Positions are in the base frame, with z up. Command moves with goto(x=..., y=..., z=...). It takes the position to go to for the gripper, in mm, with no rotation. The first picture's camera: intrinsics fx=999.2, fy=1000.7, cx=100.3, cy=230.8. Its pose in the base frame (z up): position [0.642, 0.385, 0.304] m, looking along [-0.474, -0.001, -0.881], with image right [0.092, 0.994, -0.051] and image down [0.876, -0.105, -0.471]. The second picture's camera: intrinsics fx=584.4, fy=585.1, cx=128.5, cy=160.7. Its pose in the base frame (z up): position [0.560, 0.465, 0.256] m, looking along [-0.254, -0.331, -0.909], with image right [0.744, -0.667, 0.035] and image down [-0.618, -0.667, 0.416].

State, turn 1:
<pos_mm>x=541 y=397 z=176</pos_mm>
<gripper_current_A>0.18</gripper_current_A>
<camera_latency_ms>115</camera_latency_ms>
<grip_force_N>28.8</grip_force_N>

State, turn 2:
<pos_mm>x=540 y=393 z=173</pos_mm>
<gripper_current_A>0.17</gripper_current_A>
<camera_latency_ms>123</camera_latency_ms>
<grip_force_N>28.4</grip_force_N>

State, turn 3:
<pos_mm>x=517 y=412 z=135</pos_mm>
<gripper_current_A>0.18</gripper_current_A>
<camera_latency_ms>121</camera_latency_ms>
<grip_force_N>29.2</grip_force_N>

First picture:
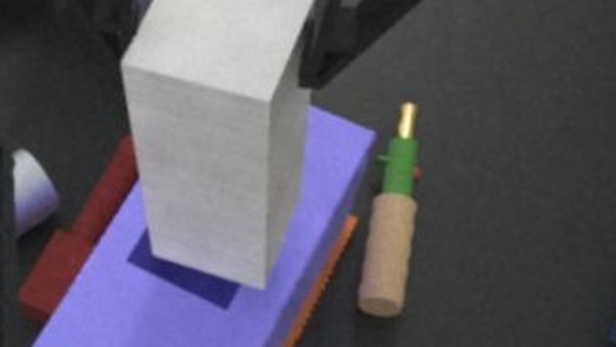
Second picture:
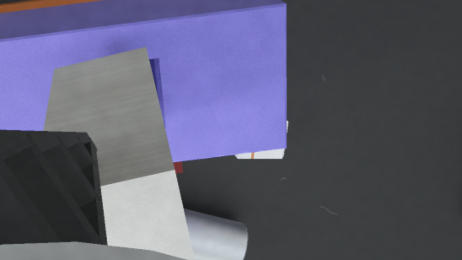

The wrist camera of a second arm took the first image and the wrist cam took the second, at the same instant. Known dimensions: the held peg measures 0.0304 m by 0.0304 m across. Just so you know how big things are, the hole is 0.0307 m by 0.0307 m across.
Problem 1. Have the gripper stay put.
goto(x=517, y=412, z=135)

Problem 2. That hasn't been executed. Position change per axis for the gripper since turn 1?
x=-24 y=15 z=-41

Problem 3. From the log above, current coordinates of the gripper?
x=517 y=412 z=135
